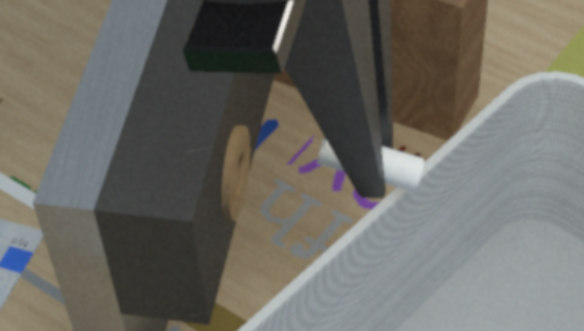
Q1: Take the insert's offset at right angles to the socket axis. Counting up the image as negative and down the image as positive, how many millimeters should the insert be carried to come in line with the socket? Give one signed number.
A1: +8.9 mm

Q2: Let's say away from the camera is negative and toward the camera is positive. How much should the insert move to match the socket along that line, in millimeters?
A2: -10.1 mm

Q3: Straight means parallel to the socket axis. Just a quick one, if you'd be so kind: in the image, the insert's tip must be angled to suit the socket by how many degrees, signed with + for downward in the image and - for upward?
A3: +10°

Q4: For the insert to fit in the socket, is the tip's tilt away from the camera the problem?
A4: No
